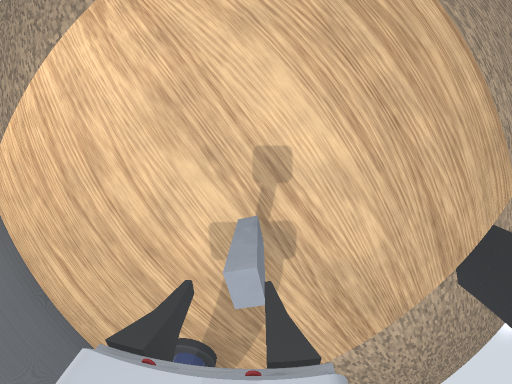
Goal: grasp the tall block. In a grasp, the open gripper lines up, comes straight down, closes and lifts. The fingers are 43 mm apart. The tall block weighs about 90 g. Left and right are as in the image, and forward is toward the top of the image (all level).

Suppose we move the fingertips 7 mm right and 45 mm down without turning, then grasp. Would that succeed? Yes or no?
Yes
